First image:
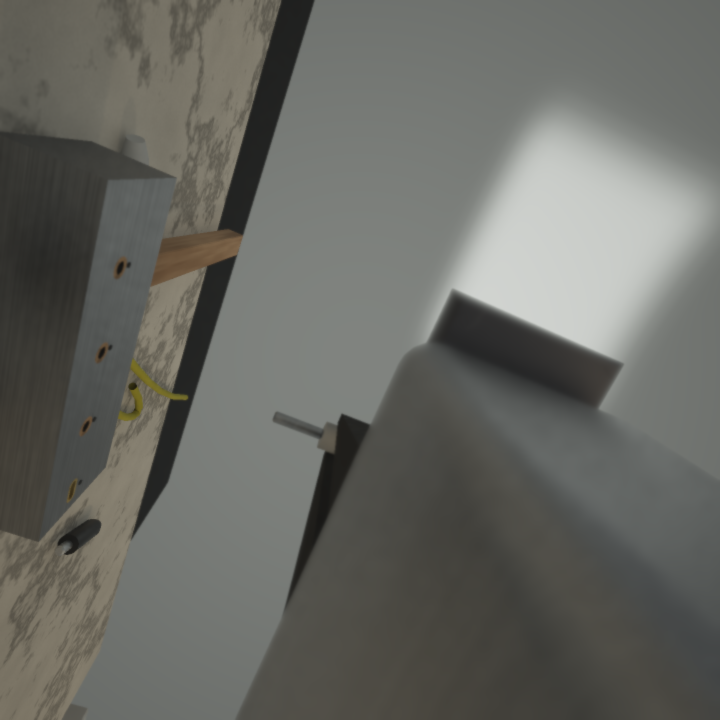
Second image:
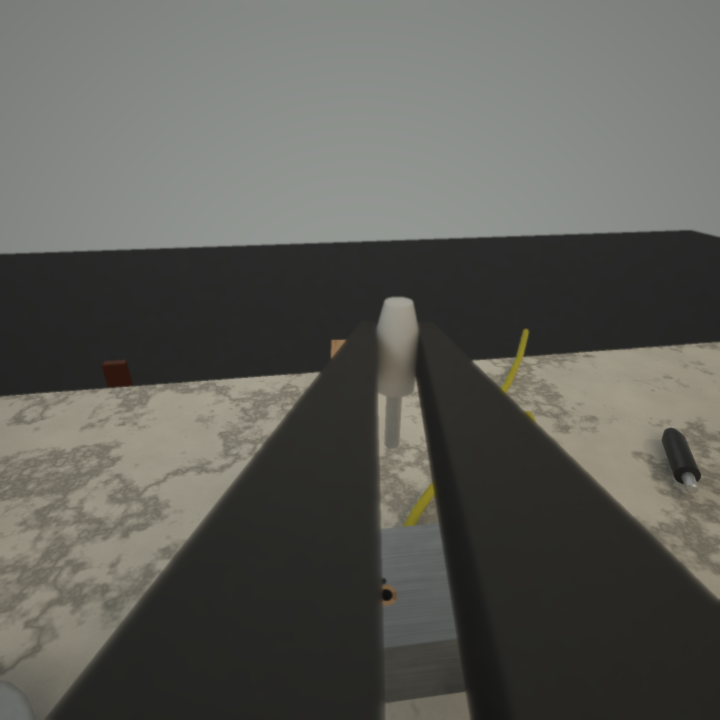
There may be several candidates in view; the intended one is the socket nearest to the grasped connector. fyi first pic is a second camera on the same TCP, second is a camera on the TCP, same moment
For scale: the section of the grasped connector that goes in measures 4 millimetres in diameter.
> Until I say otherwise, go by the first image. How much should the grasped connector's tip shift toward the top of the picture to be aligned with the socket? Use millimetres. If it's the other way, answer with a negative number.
-0.1

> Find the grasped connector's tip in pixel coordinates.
(273, 416)

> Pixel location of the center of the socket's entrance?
(101, 352)

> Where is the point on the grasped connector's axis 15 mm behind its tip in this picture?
(314, 431)

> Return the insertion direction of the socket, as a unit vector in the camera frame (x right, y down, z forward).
[-0.92, -0.37, -0.13]

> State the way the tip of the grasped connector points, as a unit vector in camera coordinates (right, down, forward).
[-0.92, -0.37, -0.12]

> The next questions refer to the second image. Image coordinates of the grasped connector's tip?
(391, 445)

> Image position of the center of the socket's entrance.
(385, 595)

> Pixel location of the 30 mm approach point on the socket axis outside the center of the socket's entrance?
(388, 527)

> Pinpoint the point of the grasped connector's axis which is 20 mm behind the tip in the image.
(394, 380)

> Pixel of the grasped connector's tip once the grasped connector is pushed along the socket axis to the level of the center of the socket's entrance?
(385, 594)

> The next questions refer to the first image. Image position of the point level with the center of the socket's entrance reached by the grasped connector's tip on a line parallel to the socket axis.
(102, 352)
